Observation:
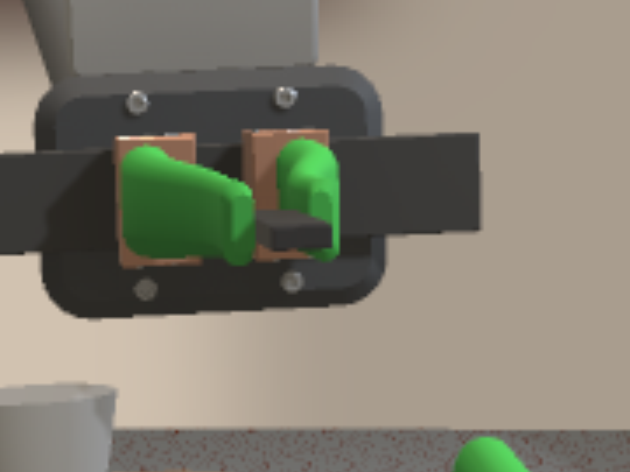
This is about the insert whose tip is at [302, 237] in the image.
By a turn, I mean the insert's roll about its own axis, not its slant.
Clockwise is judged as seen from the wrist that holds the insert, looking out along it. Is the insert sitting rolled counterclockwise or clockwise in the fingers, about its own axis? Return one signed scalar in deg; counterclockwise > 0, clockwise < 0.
0
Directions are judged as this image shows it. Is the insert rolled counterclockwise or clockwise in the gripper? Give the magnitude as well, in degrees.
0°
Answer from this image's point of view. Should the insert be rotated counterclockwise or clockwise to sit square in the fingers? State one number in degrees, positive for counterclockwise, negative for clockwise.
0
